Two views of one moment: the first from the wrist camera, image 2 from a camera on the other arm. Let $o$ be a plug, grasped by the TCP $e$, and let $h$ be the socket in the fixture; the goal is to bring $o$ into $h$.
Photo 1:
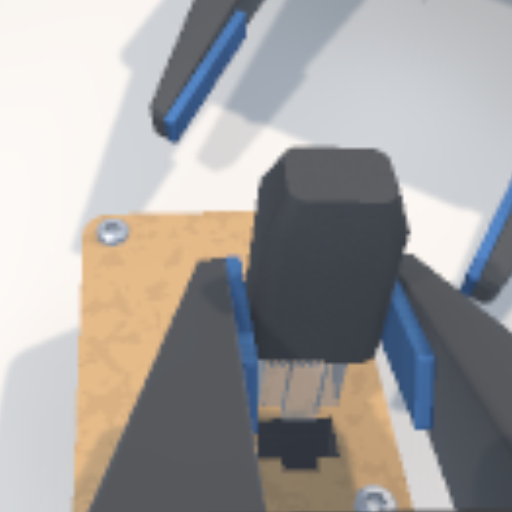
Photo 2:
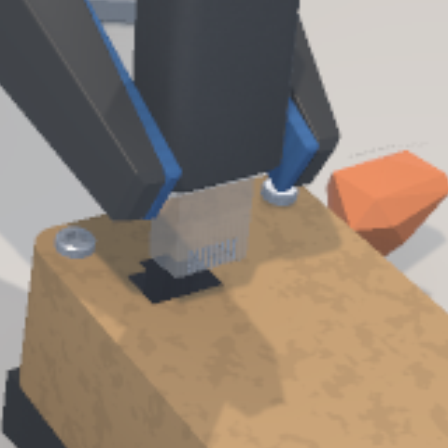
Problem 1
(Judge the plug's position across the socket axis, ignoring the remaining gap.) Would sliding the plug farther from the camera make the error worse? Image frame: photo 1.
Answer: Yes
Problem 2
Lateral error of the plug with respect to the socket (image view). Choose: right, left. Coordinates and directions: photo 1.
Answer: Left
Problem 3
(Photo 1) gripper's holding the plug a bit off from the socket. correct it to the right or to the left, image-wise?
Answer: to the right
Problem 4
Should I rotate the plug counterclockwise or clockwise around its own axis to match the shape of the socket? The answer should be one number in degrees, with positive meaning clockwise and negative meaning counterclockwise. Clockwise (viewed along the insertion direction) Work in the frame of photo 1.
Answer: -2
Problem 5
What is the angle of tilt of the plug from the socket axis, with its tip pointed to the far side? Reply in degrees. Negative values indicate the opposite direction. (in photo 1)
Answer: +5
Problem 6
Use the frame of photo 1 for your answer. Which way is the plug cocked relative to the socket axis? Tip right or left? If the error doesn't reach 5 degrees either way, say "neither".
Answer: neither
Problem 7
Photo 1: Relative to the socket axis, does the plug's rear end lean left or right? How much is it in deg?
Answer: 4 degrees right
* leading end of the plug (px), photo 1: (295, 387)
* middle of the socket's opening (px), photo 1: (296, 437)
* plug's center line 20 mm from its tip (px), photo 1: (312, 304)
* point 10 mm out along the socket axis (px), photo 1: (300, 393)
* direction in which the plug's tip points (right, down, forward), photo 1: [-0.05, 0.79, 0.61]
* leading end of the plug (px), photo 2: (197, 257)
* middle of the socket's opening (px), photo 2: (175, 280)
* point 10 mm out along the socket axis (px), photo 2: (186, 223)
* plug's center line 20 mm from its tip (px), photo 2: (208, 128)
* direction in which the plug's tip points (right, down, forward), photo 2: [-0.06, 0.84, 0.53]
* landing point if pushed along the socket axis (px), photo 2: (190, 295)
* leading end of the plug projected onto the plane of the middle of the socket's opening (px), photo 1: (292, 417)
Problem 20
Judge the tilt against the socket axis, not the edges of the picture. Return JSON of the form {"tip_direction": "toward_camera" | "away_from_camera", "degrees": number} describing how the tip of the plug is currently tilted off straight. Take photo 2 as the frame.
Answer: {"tip_direction": "toward_camera", "degrees": 3}
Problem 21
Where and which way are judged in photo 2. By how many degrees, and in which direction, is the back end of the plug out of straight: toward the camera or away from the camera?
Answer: 3°, away from the camera
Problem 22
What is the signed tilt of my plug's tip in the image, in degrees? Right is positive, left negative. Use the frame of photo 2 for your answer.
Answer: 6°
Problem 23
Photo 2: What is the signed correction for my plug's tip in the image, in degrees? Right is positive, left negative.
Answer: -6°
